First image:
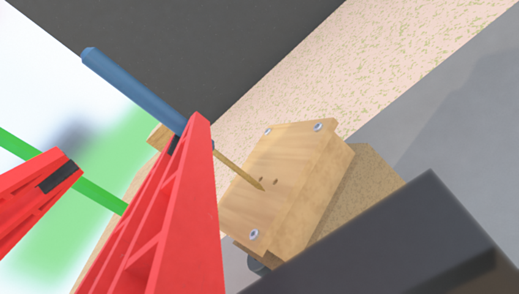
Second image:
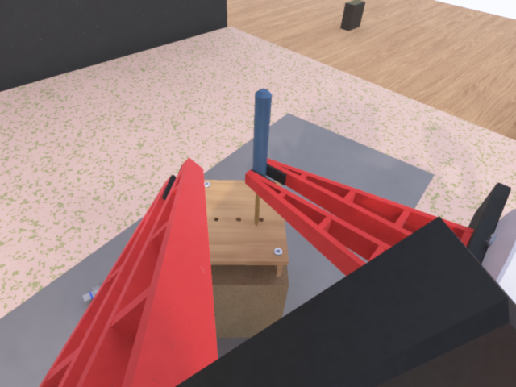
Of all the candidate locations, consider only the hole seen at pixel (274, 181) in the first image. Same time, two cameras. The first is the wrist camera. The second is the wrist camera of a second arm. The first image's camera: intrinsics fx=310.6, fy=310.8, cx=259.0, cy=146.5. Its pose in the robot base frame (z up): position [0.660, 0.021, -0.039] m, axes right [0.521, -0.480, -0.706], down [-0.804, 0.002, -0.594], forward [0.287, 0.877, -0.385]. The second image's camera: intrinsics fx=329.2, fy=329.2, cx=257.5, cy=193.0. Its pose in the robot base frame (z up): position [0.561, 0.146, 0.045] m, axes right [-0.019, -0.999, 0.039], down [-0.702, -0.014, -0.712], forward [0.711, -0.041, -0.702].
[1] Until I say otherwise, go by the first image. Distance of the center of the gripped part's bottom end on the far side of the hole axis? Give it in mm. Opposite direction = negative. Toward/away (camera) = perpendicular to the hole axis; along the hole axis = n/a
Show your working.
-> The first image: leading end at (264, 191), hole at (274, 181)
The second image: leading end at (256, 226), hole at (260, 219)
Let g be the gap along the axis, d the offset away from the first image's camera, and s the offset downward in the first image
s ≈ 5.9 mm
In the first image it looks 0.8 mm out along the axis: 0.88 g + 0.48 d - 0.01 s = 0.8
In the second image it looks -2.5 mm across the axis (right is positive): -0.99 d - 0.15 s = -2.5
Solving: g = 0.1 mm, d = 1.6 mm
Final answer: 1.6
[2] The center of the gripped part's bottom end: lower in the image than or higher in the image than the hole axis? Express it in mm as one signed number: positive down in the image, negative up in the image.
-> 5.9
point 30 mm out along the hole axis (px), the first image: (222, 140)
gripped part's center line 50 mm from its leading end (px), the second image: (259, 159)
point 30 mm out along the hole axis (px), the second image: (263, 182)
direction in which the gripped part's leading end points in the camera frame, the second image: [-0.04, 0.71, 0.70]
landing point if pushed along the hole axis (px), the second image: (256, 226)
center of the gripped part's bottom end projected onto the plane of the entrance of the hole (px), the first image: (265, 191)
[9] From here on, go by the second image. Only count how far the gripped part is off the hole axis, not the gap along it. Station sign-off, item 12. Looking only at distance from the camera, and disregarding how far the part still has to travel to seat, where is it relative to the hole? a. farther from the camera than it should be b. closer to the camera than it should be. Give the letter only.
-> b
